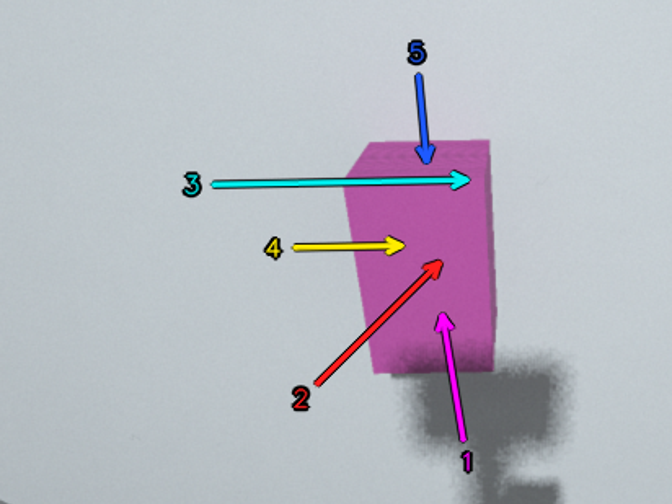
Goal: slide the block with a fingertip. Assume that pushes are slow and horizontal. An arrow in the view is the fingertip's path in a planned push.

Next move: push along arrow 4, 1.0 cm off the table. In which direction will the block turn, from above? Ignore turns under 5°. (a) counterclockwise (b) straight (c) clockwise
b
